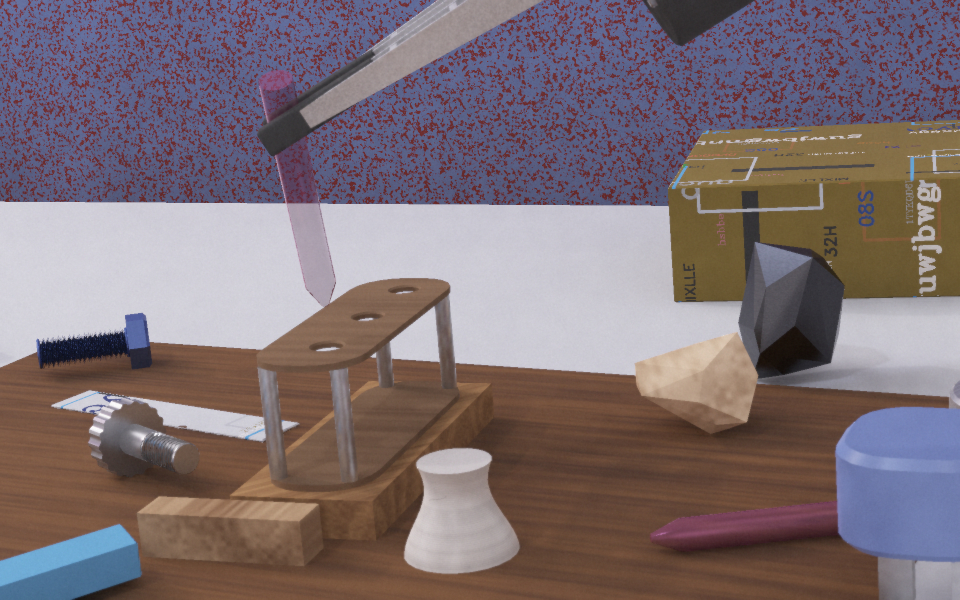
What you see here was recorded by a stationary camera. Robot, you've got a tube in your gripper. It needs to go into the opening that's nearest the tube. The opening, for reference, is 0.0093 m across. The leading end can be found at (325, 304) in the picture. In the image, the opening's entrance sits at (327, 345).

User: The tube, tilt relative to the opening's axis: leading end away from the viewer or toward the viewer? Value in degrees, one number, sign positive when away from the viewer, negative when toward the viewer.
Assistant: 27

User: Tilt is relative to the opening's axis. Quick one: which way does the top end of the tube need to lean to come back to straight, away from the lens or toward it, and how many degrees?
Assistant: Away from the lens, 27°

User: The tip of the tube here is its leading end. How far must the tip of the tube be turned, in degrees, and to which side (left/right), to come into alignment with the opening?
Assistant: 5 degrees, left

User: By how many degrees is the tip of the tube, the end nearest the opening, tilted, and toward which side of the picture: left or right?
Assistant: 5° to the right

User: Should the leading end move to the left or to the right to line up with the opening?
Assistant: Left

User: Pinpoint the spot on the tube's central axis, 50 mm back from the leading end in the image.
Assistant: (294, 164)

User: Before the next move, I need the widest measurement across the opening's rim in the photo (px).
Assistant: 33 px

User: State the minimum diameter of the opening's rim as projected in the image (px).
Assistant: 9 px

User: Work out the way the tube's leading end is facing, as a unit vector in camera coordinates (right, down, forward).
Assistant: [0.11, 0.74, 0.67]

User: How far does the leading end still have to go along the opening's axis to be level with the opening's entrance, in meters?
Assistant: 0.0123 m

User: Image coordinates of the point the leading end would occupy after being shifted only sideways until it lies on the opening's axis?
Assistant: (322, 303)

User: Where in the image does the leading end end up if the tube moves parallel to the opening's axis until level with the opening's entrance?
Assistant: (329, 346)

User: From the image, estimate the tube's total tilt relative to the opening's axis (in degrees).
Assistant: 28°
